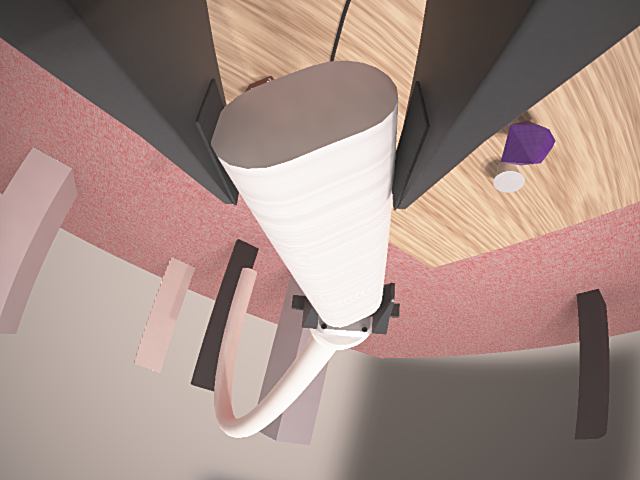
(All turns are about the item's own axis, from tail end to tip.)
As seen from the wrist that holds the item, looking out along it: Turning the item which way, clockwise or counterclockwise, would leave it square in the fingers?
Clockwise
